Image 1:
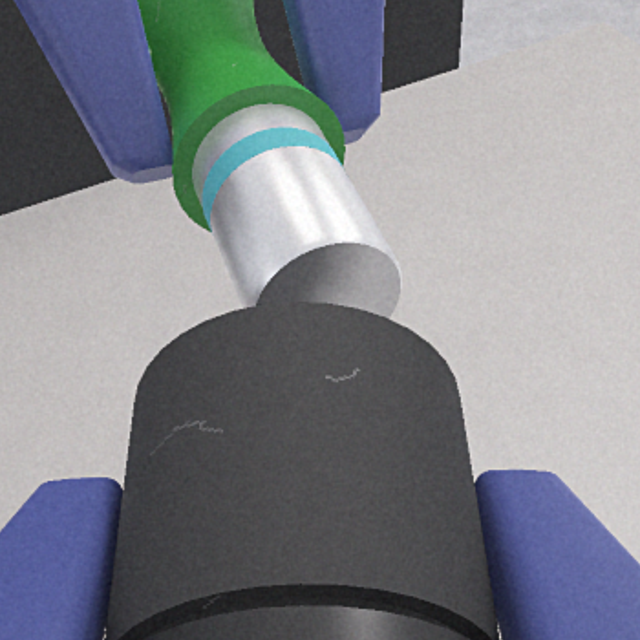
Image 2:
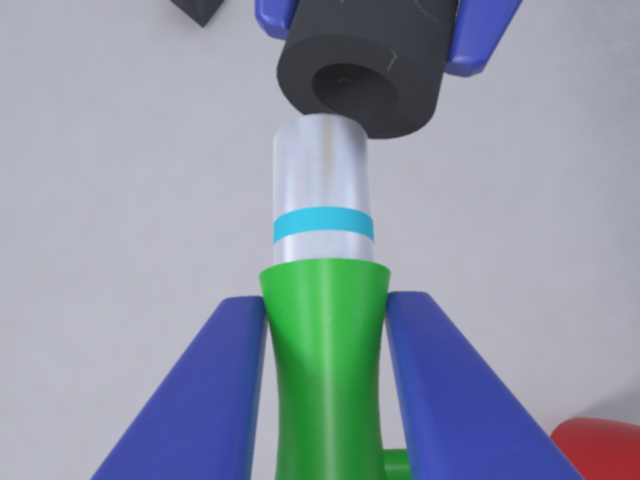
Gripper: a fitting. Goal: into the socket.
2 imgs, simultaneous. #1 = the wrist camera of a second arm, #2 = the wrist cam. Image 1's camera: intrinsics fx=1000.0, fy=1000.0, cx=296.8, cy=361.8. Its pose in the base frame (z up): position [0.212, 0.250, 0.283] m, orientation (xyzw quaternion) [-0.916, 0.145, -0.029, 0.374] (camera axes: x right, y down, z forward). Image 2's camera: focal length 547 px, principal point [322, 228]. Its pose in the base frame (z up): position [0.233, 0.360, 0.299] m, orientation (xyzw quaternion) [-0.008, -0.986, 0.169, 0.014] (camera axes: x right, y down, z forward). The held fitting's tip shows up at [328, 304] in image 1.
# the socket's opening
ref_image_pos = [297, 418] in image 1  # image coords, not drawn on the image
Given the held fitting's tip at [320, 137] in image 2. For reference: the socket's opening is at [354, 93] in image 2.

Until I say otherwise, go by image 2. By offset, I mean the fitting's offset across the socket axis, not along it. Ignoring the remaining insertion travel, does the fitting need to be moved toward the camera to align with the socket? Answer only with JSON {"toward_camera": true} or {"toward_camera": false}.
{"toward_camera": false}
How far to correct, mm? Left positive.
-3 mm
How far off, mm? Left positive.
3 mm
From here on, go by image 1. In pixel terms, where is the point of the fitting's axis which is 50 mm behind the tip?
[204, 51]
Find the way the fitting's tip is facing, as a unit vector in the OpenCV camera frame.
[0.30, 0.68, -0.67]
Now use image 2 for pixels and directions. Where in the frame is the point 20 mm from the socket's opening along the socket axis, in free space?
[325, 193]
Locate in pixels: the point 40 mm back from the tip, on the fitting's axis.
[328, 391]
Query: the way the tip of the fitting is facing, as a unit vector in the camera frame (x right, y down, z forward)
[-0.03, -0.94, 0.34]
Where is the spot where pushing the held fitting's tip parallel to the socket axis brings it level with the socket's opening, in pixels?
[337, 80]
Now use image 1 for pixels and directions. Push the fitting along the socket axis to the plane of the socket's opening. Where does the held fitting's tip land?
[333, 398]
